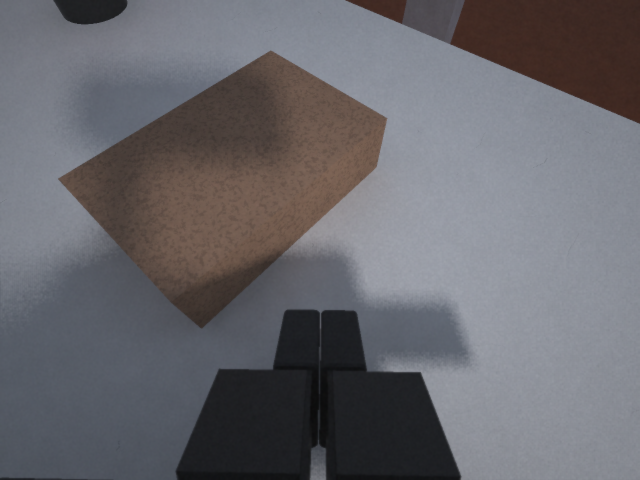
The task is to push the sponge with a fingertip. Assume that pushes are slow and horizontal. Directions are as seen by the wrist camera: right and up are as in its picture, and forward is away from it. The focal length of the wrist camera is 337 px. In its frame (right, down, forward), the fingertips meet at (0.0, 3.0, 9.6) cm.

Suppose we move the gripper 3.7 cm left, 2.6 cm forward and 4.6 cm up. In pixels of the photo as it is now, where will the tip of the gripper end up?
(216, 196)

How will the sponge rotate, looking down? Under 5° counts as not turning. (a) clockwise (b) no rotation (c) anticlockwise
a

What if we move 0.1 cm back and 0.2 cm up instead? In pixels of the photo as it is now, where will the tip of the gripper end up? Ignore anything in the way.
(320, 338)
